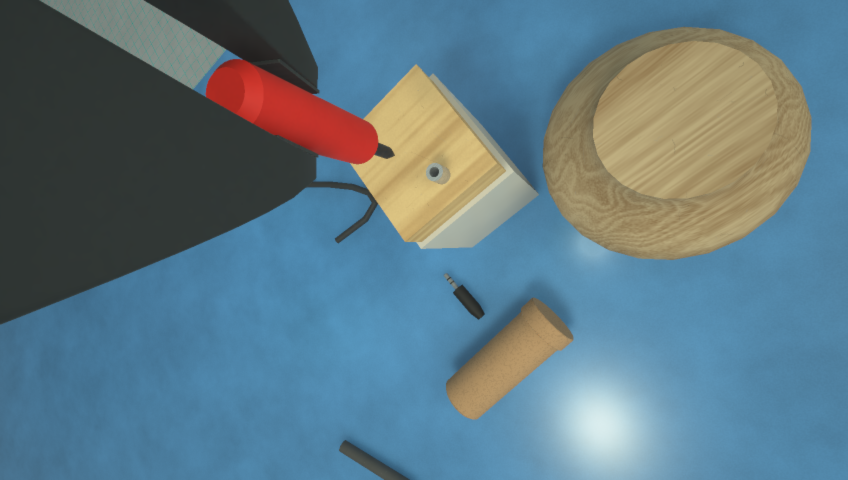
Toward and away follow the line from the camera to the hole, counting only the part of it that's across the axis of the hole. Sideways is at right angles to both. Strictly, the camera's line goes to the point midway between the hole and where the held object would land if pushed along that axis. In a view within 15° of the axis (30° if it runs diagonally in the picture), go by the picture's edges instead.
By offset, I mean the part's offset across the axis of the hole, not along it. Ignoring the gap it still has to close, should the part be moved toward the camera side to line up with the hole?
Yes
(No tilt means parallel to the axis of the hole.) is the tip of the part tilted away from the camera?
yes
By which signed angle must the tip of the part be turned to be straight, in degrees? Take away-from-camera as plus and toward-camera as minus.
-6°
